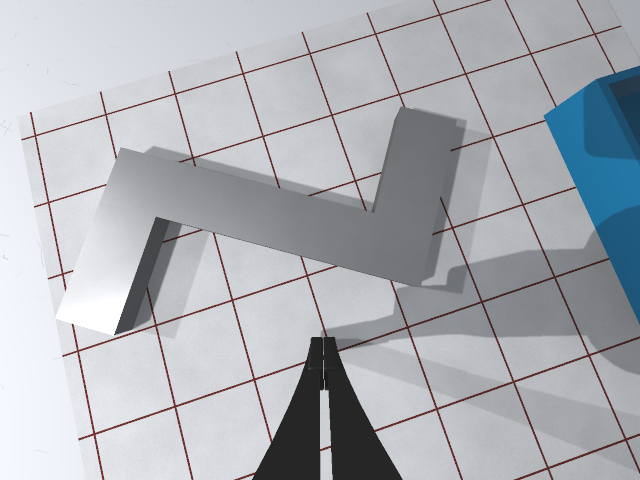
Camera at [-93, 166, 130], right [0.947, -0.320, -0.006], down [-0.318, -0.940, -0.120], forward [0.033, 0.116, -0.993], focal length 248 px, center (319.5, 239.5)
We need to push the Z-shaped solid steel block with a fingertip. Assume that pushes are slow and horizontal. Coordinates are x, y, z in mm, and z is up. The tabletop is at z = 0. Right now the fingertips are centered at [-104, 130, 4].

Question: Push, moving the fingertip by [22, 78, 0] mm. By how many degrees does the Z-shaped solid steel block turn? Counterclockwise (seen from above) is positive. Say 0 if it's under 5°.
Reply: 23

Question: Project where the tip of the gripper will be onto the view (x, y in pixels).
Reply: [314, 185]
